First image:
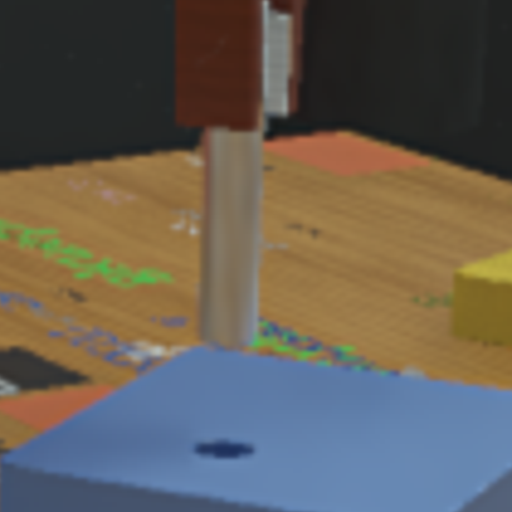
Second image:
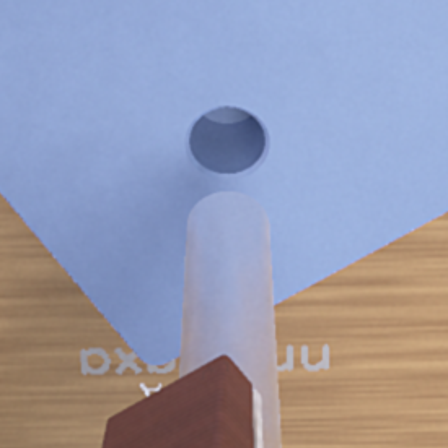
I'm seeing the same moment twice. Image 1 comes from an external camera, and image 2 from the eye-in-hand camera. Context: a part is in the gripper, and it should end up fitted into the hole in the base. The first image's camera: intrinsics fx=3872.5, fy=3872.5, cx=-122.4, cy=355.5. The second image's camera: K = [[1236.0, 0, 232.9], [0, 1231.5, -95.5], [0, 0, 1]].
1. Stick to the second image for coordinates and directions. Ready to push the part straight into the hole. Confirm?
Yes. It's lined up and straight, so push it straight in.
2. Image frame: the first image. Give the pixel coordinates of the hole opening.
x=223, y=447
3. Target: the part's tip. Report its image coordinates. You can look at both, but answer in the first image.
x=226, y=341
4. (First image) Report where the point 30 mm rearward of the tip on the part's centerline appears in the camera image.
x=232, y=170
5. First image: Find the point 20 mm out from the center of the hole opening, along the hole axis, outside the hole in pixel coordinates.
x=226, y=336
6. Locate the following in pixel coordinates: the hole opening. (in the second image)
x=227, y=143
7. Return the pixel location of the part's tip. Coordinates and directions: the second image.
x=228, y=223
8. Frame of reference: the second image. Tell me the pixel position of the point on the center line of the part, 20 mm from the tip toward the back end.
x=228, y=329
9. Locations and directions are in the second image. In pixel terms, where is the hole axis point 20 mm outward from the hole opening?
x=227, y=227
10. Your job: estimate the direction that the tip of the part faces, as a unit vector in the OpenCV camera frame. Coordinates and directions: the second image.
[0.00, -0.34, 0.94]
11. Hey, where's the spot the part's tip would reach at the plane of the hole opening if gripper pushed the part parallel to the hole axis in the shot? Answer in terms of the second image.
x=227, y=143
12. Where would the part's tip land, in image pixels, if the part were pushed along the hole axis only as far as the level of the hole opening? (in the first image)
x=223, y=447
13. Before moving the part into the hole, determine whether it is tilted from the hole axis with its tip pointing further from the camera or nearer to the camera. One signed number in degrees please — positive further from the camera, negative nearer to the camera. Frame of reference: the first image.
0
